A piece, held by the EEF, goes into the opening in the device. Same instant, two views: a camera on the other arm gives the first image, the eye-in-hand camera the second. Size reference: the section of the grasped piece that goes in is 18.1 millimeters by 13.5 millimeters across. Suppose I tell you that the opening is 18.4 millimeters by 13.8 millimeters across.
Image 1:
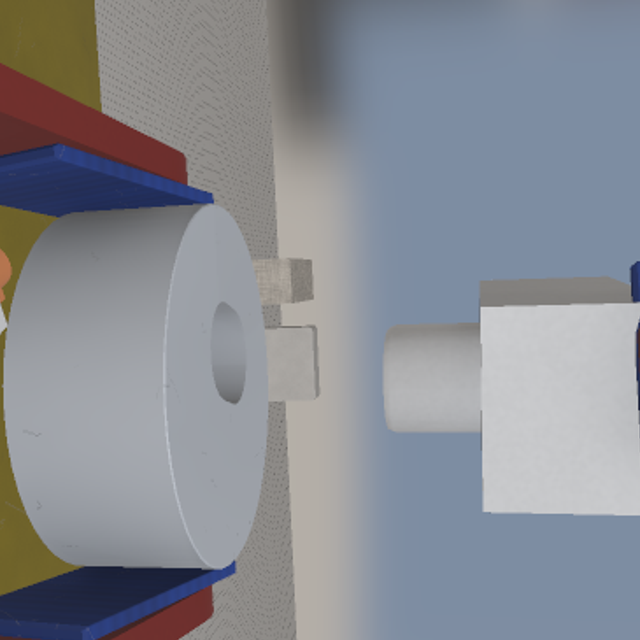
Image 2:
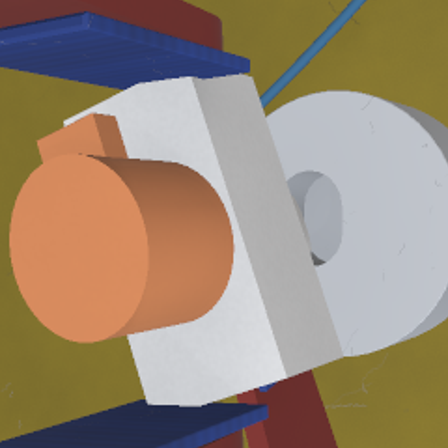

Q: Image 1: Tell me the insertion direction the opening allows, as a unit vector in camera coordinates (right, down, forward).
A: [-0.98, 0.03, 0.20]

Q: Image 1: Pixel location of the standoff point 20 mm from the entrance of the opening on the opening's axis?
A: x=369, y=349

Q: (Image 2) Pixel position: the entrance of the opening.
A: x=309, y=218

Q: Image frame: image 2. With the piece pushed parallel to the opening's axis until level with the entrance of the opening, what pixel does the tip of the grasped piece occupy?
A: x=330, y=233

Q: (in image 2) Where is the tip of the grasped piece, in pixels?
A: x=272, y=236

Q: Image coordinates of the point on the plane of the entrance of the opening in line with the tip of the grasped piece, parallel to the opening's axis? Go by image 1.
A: x=223, y=380

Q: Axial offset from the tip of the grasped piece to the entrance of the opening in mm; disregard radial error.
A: 23.0 mm

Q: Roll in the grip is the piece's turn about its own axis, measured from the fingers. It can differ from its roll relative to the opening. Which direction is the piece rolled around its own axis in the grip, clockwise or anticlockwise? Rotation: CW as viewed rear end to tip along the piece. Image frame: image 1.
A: Anticlockwise

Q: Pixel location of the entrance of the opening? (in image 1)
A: x=229, y=353

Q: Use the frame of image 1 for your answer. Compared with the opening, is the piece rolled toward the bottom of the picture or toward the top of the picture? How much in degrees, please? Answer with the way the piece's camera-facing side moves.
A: Down, 18.3°

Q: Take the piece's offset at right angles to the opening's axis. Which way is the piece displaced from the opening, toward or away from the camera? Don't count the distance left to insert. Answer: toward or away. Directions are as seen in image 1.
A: toward

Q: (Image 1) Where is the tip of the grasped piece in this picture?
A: x=389, y=376

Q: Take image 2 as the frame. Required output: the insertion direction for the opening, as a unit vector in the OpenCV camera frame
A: [0.43, -0.01, 0.90]

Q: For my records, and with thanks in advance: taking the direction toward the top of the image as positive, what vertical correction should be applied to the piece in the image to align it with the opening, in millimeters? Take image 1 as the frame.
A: +3.7 mm

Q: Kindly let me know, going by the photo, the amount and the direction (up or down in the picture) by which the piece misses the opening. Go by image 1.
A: Down, 3.7 mm

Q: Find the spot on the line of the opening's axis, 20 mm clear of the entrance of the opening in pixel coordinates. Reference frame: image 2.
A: x=258, y=219

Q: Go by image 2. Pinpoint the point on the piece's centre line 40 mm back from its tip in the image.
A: x=126, y=245

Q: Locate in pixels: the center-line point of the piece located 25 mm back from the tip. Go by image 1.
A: x=586, y=374
